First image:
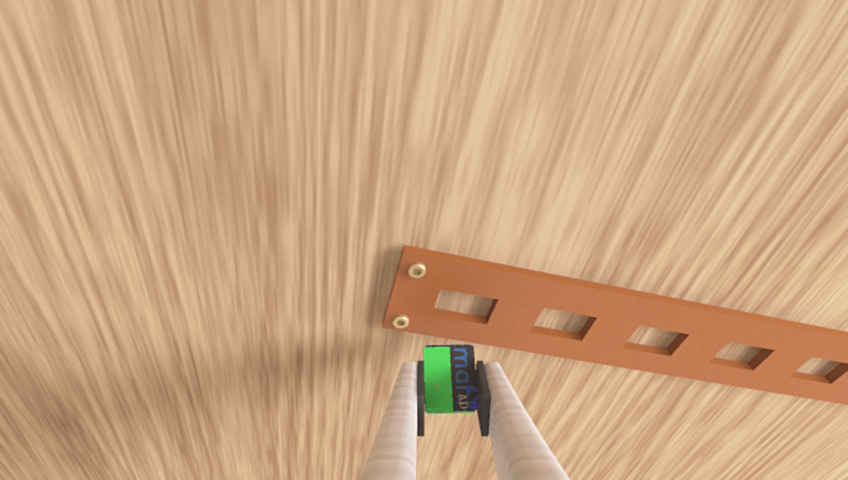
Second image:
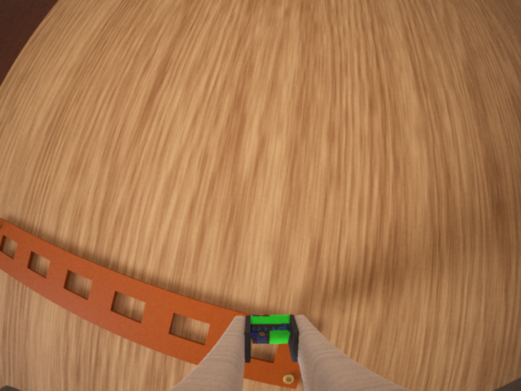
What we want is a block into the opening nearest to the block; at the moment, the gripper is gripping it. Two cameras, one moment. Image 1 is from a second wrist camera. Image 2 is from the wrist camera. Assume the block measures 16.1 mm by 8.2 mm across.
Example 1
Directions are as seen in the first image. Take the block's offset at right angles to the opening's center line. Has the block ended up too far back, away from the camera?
Yes

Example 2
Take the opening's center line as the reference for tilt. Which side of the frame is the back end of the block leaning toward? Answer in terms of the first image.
Left

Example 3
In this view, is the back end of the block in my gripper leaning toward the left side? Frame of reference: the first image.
Yes

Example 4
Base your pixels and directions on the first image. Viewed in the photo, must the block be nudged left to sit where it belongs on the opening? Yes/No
No

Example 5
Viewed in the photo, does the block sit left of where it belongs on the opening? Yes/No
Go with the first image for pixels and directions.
Yes

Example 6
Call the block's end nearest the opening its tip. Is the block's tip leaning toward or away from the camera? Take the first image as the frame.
It's leaning toward the camera.

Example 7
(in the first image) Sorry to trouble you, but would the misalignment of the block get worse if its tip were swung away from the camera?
No
